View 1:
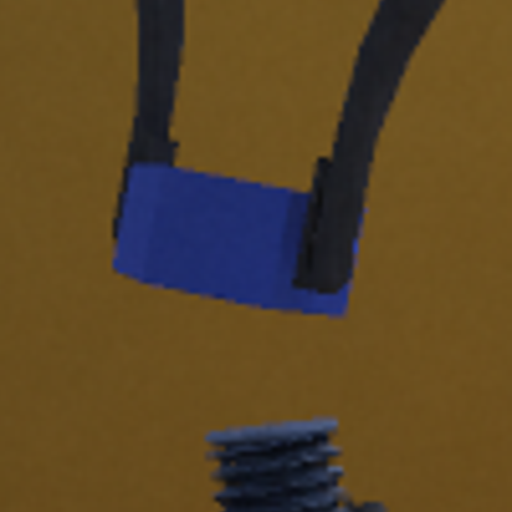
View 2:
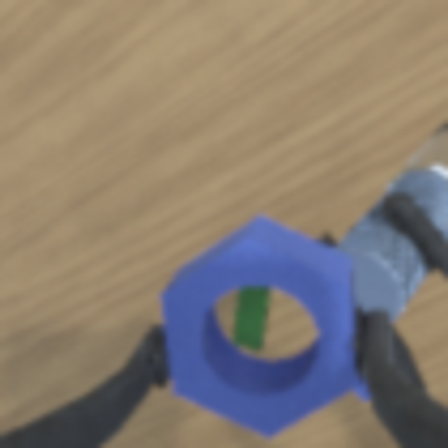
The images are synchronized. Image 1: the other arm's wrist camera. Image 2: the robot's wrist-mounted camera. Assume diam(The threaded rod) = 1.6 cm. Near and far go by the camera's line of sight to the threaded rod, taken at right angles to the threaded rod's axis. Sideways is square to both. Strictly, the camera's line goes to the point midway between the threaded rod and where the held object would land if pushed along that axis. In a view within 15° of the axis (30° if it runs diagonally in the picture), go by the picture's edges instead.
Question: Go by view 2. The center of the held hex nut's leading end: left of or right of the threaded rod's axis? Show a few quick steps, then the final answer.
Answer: Leading end at (269, 309), threaded rod at (356, 292)
Gap along the axis ≈ 16.4 mm
Pushed straight on, it lands at (310, 268)
Its miss has a component of 50.5 px left
Scale that way ≈ 6.12 px/mm
Offset = 50.5 / 6.12 = 8.3 mm
So: left
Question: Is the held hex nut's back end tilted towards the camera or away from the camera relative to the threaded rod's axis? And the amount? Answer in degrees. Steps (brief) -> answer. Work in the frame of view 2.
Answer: Leading end at (269, 309)
10 mm back along its center line: (262, 332)
If it were straight, that would be at (241, 338)
The difference has a component of 15.8 px towards the camera
At about 5.66 px/mm, that's 15.8 / 5.66 = 2.8 mm
Its back end leans asin(2.8 / 10) = 16° that way, so its leading end points away from the camera
So: towards, 16°
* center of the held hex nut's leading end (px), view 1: (225, 294)
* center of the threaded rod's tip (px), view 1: (271, 426)
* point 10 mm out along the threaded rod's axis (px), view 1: (260, 340)
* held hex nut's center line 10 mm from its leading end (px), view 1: (241, 214)
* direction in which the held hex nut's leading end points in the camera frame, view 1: [-0.19, 0.98, -0.09]
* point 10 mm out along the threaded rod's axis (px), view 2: (335, 318)
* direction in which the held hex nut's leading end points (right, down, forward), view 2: [0.04, -0.05, 1.00]
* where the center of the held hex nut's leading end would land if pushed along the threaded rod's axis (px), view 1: (241, 426)
